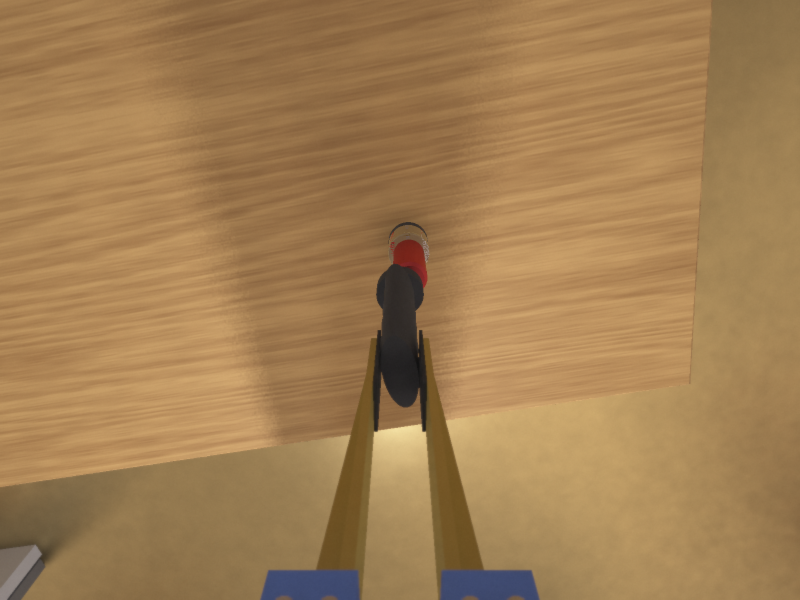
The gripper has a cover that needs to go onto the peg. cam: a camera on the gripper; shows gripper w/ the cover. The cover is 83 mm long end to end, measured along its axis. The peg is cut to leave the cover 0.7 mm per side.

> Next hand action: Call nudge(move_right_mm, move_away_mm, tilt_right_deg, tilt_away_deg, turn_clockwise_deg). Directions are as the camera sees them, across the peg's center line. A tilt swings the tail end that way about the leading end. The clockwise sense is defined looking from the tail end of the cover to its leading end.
nudge(5.5, -0.8, 0, 0, 0)
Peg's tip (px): (410, 279)
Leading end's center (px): (400, 287)
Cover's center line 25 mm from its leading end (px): (400, 307)
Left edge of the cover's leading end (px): (377, 288)
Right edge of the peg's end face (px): (424, 279)
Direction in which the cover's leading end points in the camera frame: [0.00, -0.39, 0.92]
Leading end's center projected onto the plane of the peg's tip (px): (400, 281)
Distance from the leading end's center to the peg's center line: 5.5 mm
